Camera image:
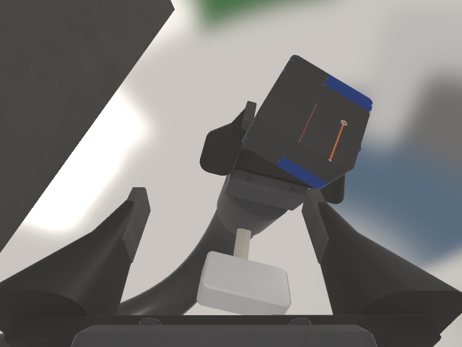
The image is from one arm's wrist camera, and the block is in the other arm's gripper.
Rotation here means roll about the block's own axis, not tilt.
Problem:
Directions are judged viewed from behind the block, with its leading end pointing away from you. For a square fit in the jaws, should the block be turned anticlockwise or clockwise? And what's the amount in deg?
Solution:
16.2 degrees clockwise
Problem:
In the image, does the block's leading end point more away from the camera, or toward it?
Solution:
toward
